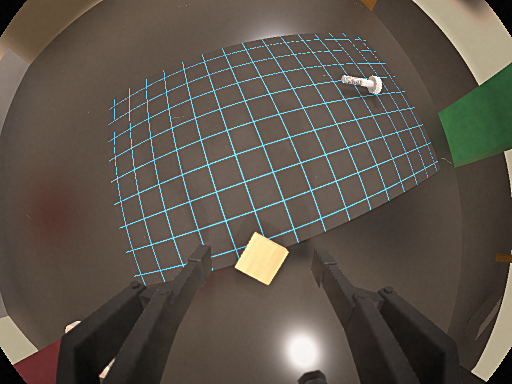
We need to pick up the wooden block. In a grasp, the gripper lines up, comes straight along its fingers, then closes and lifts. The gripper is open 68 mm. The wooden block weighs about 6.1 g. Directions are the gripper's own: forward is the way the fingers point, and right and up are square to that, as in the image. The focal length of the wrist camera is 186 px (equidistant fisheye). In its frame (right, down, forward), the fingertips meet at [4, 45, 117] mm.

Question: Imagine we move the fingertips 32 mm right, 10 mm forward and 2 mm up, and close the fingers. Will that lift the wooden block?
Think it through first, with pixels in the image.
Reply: Open fingertips: [259, 251] and [348, 249]
Their height above the table: 9 mm
Way in: a finger hits the wooden block at [248, 266].
Answer: No
